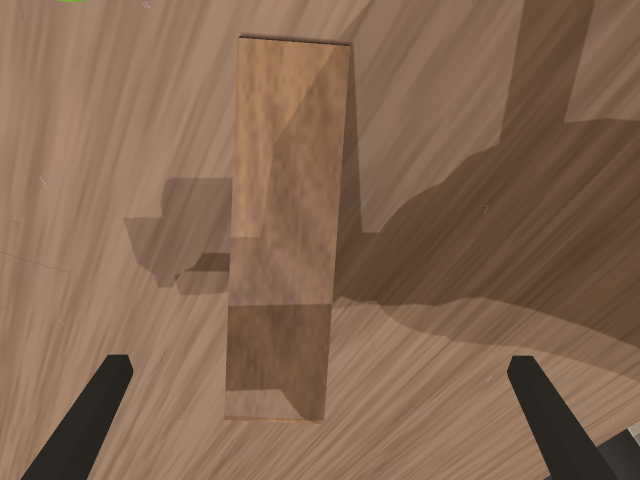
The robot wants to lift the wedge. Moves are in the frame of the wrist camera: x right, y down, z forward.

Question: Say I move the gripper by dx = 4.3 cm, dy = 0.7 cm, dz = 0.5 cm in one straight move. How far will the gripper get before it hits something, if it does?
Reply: About 3.1 cm

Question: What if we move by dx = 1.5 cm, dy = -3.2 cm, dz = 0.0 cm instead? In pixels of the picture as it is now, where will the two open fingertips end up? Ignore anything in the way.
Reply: (180, 252) and (560, 253)

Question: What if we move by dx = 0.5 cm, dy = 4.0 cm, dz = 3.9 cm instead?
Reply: (191, 434) and (476, 435)

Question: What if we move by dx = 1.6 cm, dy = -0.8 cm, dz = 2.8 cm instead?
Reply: (213, 315) and (519, 315)

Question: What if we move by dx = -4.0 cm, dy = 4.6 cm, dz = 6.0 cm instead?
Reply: (103, 427) and (355, 427)

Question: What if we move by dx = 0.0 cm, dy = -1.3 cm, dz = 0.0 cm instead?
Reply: (130, 318) and (509, 319)
